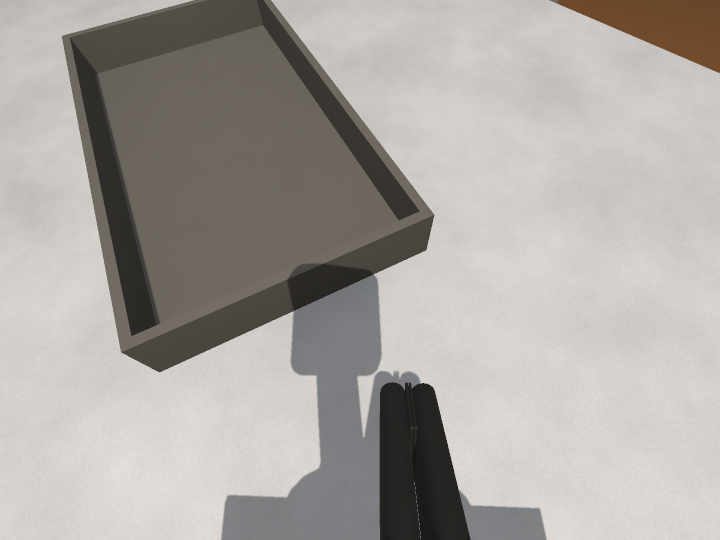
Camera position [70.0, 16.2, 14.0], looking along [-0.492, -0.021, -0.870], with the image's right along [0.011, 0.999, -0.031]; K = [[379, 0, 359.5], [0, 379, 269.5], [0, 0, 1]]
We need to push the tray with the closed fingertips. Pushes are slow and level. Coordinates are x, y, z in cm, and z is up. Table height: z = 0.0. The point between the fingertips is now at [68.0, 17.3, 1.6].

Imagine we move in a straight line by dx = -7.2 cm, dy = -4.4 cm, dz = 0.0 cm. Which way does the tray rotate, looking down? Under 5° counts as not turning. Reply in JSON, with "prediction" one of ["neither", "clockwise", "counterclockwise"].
{"prediction": "neither"}

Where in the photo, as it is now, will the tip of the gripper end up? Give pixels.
[286, 227]

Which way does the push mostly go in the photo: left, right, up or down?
up

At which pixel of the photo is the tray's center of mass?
[224, 138]

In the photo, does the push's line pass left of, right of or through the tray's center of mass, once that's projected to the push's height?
Through it

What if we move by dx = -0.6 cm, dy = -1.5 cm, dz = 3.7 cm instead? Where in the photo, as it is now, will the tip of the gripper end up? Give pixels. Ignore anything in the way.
[353, 357]

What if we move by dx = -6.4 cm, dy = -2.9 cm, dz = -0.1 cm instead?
[321, 242]

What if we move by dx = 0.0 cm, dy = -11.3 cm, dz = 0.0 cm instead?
[48, 417]

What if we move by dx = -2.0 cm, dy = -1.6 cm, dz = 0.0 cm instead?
[354, 350]
